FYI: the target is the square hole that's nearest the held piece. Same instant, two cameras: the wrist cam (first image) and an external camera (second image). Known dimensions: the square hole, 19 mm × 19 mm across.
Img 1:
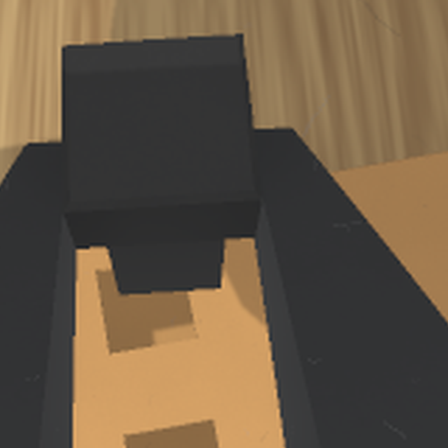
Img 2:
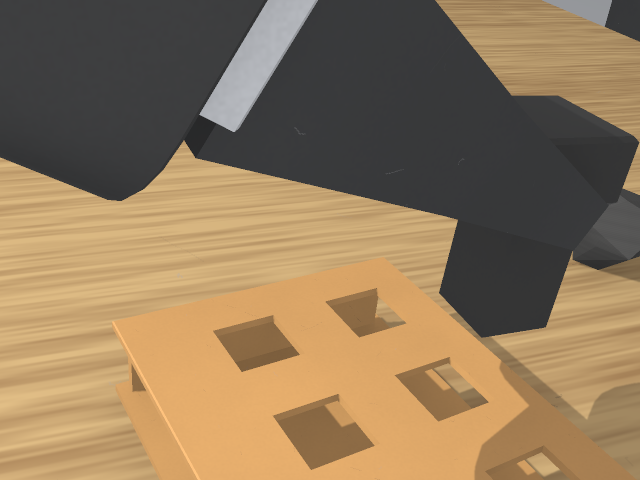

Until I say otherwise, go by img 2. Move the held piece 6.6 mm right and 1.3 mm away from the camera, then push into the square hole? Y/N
No. That move goes the wrong way. Tilt the held piece's top 2 deg left and 2 deg towards the camera, pivoting on its lower end. Roll it 7 deg counterclockwise, as seen from its top. Shift the held piece 6.6 mm left and 1.3 mm away from the camera. Then slide it straight in.
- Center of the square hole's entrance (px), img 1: (145, 303)
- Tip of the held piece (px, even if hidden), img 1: (167, 245)
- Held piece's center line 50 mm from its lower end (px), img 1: (156, 115)
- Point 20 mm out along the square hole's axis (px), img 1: (141, 279)
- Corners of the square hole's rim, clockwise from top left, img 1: (95, 269), (180, 254), (197, 338), (109, 354)
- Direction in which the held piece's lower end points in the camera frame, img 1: [0.03, 0.40, 0.91]
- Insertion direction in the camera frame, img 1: [0.02, 0.35, 0.94]
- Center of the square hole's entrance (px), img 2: (444, 387)
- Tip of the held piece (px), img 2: (490, 311)
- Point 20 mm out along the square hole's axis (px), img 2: (458, 326)
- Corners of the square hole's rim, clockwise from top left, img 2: (394, 375), (449, 356), (495, 399), (438, 421)
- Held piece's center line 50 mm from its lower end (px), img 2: (550, 115)
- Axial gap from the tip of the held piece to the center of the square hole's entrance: 27.4 mm
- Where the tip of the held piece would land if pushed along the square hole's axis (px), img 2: (468, 397)
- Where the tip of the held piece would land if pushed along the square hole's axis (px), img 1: (169, 283)
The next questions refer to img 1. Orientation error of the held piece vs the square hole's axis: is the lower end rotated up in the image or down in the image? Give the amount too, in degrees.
Down, 3 deg
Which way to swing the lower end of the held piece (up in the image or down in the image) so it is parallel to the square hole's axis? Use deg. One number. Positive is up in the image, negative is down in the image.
3
